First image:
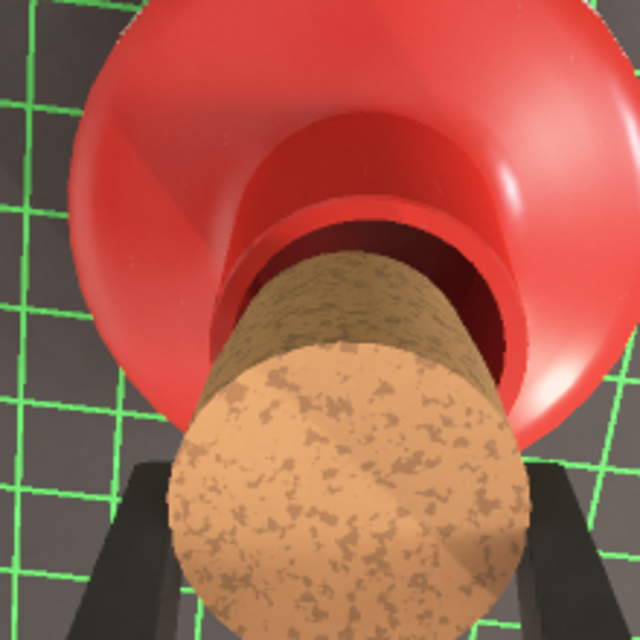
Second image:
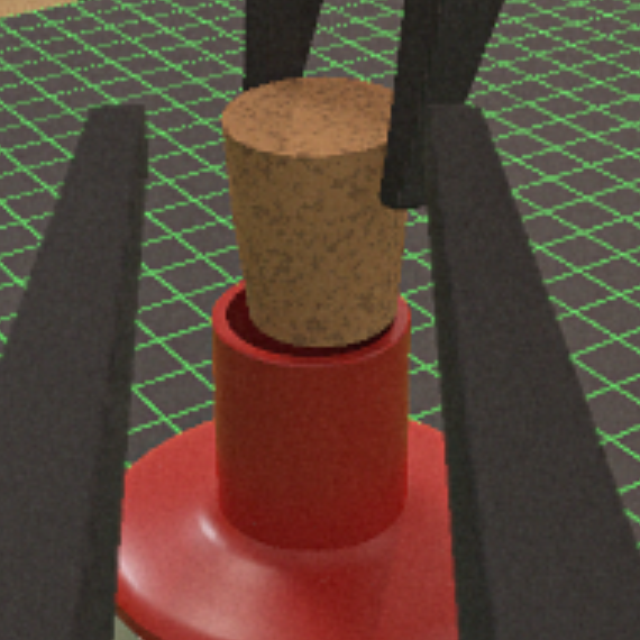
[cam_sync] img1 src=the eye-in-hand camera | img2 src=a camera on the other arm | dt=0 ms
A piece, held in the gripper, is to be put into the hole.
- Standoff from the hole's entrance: 1.5 mm
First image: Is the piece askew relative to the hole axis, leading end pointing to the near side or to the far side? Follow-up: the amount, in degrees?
2° to the far side
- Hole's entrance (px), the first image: [368, 352]
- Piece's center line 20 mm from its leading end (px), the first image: [349, 439]
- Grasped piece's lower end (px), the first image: [350, 367]
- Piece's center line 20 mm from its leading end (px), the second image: [319, 204]
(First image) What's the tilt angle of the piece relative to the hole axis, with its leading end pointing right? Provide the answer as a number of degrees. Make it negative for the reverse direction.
0
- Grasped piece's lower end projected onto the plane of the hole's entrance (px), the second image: [323, 314]
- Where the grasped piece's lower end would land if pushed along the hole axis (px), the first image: [350, 361]
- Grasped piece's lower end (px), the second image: [323, 307]
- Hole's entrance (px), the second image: [310, 312]
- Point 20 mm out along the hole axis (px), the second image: [310, 208]
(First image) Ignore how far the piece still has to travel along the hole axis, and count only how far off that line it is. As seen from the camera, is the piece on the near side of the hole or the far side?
far
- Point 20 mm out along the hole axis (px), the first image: [370, 429]
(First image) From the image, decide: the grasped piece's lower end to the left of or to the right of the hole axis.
Left
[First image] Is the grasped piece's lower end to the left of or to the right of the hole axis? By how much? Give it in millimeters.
2.0 mm left
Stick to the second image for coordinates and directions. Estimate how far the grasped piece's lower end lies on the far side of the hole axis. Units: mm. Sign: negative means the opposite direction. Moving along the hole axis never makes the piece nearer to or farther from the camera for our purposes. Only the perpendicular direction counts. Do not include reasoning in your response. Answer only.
-0.8
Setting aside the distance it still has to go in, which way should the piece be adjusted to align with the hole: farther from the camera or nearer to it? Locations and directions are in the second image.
Farther
